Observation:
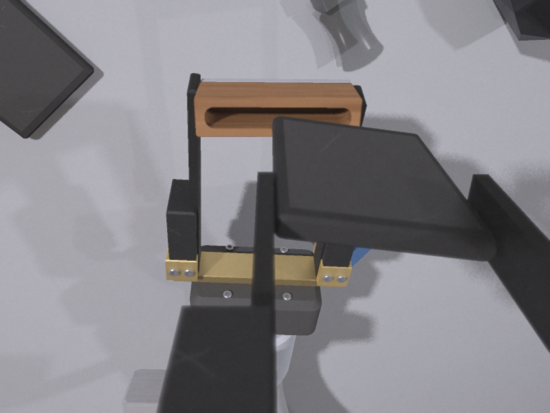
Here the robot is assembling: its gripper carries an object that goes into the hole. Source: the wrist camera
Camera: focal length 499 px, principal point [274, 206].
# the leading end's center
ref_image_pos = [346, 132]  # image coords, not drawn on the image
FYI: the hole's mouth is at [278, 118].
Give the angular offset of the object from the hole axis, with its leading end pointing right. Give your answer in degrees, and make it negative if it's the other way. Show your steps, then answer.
Leading end at [346, 132]
50 mm back along its center line: [369, 190]
If it were straight, that would be at [373, 192]
The difference has a component of 3.6 px left
At about 3.43 px/mm, that's 3.6 / 3.43 = 1.0 mm
Its rear end leans asin(1.0 / 50) = 1° that way, so its leading end points right
=> 1

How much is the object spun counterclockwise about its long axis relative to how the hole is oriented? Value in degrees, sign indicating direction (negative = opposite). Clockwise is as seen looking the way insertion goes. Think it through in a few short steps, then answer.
Across its leading end, its midline runs from [276, 123] to [414, 141]
Matched to the hole, that would run from [275, 131] to [416, 133]
So it's rolled about 7° clockwise
=> -7

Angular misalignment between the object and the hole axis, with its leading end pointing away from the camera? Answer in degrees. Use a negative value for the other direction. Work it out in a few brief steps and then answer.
Leading end at [346, 132]
50 mm back along its center line: [369, 190]
If it were straight, that would be at [373, 192]
The difference has a component of 2.7 px toward the camera
At about 2.94 px/mm, that's 2.7 / 2.94 = 0.9 mm
Its rear end leans asin(0.9 / 50) = 1° that way, so its leading end points away from the camera
=> 1

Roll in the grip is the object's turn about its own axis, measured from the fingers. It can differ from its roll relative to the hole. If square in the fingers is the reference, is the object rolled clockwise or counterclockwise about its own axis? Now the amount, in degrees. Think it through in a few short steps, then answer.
Across its leading end, its midline runs from [276, 123] to [414, 141]
Square in the fingers, that would run from [275, 131] to [416, 133]
So it's rolled about 7° clockwise
=> Clockwise, 7°

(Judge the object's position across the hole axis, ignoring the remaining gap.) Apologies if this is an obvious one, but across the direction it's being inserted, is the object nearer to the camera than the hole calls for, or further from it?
further

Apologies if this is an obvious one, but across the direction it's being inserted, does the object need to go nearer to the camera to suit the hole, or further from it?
nearer
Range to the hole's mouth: 20.4 cm
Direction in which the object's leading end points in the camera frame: [-0.01, -0.47, 0.88]
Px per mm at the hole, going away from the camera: 2.4
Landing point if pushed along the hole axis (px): [341, 121]
